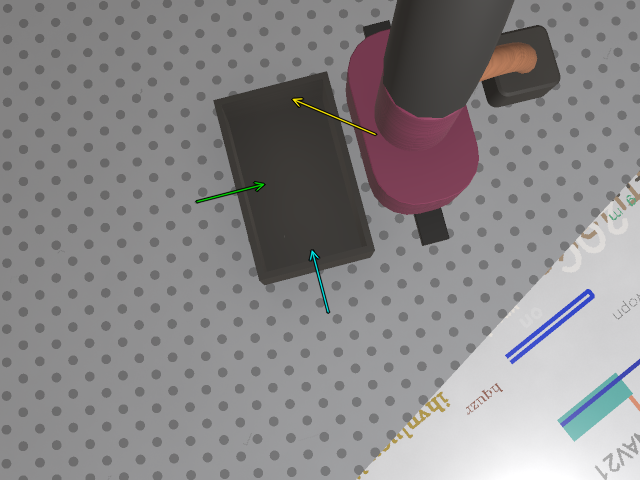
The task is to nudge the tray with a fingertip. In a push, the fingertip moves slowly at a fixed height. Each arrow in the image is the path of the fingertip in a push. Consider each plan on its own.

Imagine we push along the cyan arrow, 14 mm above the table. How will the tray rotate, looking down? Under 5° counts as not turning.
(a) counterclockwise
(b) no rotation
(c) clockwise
b

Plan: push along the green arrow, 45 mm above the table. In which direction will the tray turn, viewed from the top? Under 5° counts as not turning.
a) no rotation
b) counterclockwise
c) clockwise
a
